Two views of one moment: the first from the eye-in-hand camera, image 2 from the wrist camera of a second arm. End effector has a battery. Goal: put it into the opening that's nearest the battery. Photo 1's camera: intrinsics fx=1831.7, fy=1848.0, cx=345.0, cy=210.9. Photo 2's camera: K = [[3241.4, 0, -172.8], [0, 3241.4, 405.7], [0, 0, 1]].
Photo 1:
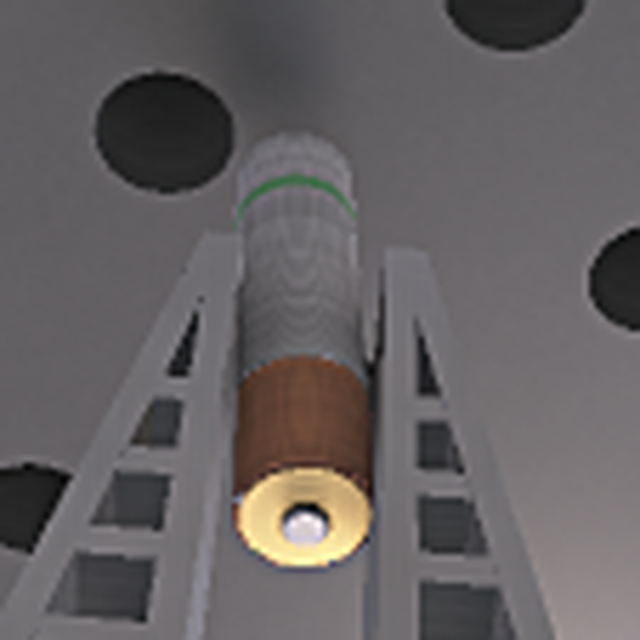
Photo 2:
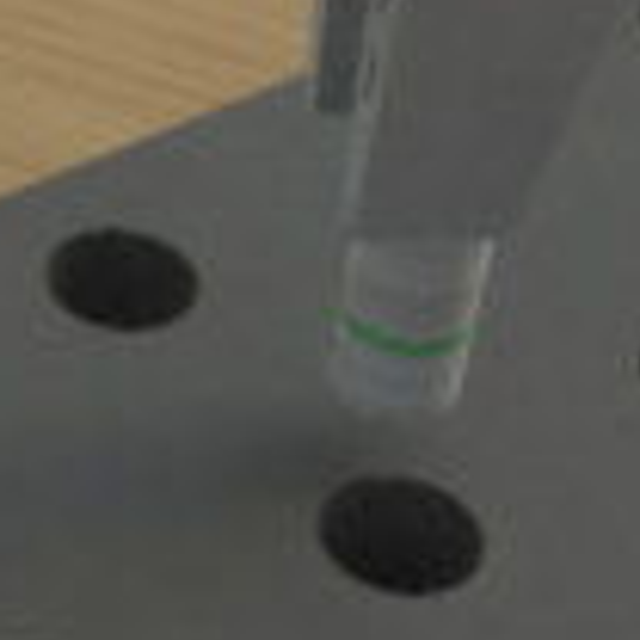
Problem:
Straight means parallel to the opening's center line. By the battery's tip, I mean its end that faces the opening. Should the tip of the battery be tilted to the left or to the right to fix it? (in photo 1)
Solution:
The tip should be tilted to the right.
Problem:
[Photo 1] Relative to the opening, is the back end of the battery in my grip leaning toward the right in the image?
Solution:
Yes
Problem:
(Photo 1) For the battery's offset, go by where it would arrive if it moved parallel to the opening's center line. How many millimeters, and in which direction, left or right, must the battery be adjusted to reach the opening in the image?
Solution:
12.3 mm, left
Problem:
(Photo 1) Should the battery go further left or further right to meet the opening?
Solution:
left
